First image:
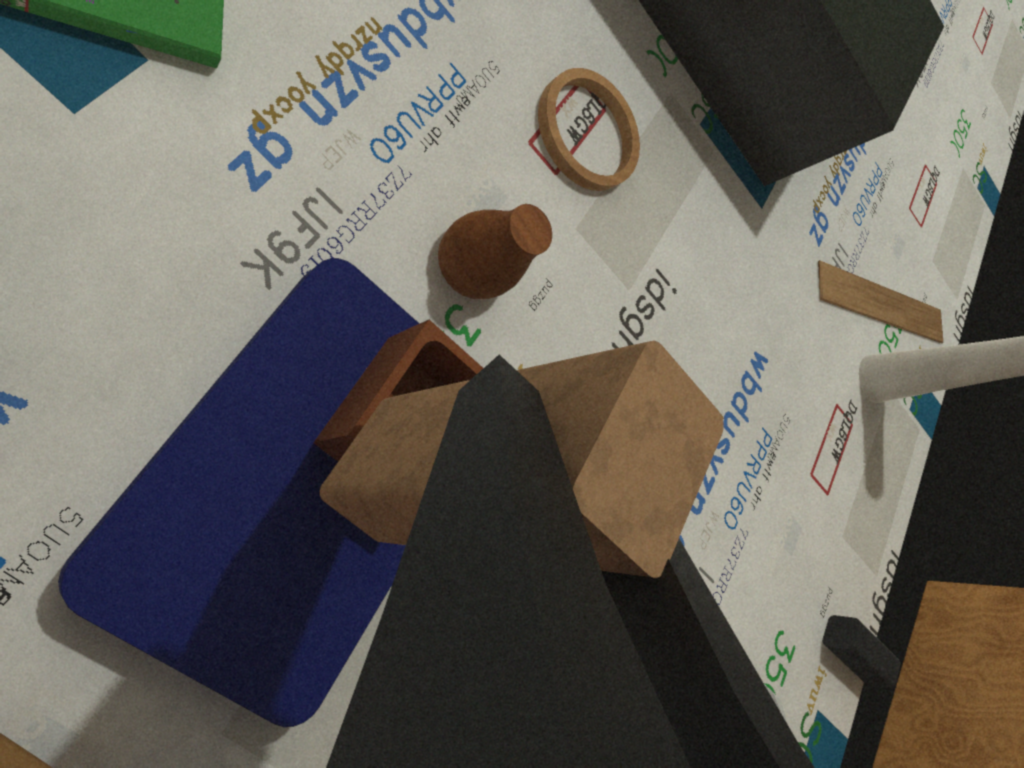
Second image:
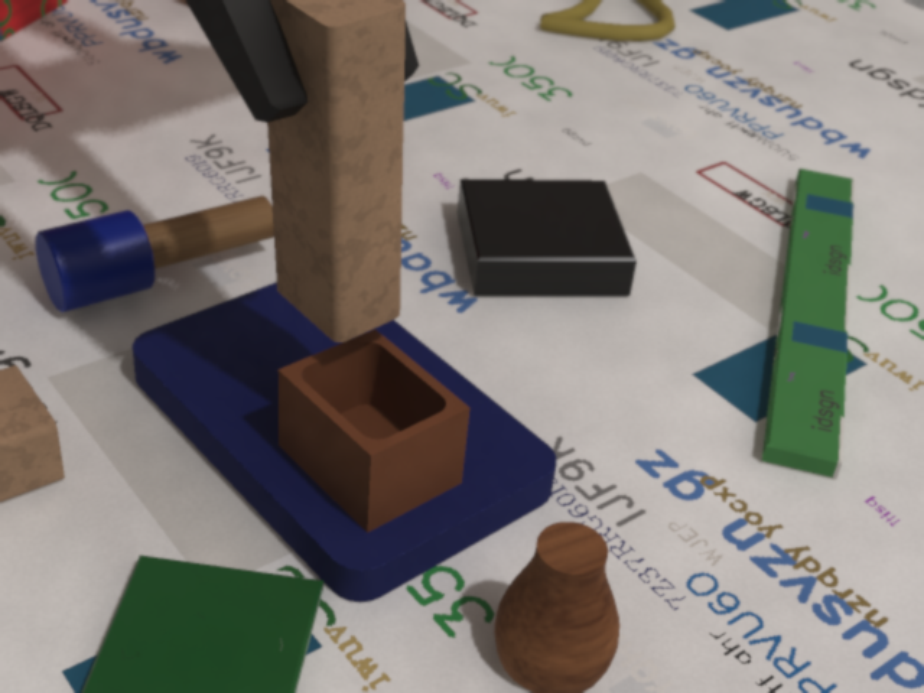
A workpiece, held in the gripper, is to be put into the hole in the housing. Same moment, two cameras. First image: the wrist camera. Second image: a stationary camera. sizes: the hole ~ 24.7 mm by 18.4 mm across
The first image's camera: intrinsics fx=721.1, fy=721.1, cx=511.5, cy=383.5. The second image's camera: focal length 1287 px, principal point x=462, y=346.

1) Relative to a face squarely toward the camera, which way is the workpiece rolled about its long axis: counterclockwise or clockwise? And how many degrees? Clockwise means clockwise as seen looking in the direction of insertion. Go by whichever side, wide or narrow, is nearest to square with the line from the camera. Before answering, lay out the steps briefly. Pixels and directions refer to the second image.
Across its tip, its midline runs from x=304, y=315 to x=370, y=286
Square to the camera, that would run from x=297, y=301 to x=378, y=300
So it's rolled about 34° counterclockwise
=> 34° counterclockwise

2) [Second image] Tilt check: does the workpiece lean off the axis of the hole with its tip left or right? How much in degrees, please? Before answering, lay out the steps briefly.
Tip at x=338, y=300
50 mm back along its center line: x=332, y=63
If it were straight, that would be at x=344, y=59
The difference has a component of 11.1 px left
At about 6.0 px/mm, that's 11.1 / 6.0 = 1.8 mm
Its rear end leans asin(1.8 / 50) = 2° that way, so its tip points right
=> 2° right

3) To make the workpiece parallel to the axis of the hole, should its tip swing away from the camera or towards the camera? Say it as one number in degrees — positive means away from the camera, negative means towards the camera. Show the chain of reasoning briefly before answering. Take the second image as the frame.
If it were straight, the workpiece would be seen about 54° from end-on
It's seen about 52° from end-on
Its rear end leans 54 - 52 = 2° towards the camera, so its tip points away from the camera
=> -2

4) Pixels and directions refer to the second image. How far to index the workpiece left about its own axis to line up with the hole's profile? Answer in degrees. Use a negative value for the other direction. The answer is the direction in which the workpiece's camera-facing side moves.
-1

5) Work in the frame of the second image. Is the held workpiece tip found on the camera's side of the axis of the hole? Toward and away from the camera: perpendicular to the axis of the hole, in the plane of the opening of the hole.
no
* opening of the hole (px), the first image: x=434, y=410
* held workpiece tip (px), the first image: x=385, y=468
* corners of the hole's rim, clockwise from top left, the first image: x=431, y=333, x=495, y=390, x=436, y=489, x=363, y=432
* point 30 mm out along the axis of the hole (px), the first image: x=521, y=389
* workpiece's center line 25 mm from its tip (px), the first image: x=462, y=465
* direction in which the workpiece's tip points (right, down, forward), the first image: [-0.60, 0.12, 0.79]
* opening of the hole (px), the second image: x=373, y=388
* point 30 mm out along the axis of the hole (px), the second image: x=379, y=253
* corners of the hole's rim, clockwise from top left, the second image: x=294, y=371, x=372, y=338, x=453, y=405, x=373, y=444
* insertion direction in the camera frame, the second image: [-0.08, 0.79, 0.61]
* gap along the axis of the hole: 7.6 mm
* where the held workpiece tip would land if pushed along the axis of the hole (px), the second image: x=337, y=332
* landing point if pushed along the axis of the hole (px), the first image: x=367, y=470

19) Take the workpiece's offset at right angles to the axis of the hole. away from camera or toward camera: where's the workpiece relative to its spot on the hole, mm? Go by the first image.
toward camera, 15.8 mm

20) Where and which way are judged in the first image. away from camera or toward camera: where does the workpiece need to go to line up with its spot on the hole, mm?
away from camera, 15.8 mm
